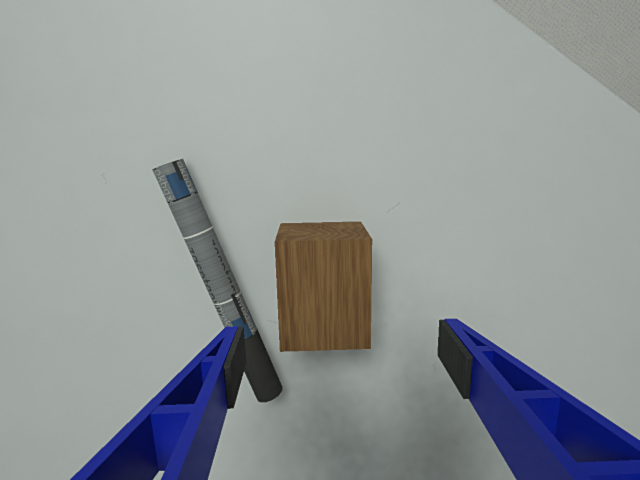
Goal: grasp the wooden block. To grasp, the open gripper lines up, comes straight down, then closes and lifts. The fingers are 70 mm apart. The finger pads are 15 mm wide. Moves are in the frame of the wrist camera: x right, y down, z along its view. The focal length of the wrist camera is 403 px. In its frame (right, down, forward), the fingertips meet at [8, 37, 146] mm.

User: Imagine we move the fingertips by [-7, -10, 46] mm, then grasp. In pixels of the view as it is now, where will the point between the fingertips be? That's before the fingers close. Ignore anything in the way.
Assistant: [321, 295]

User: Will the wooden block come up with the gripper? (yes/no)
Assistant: yes
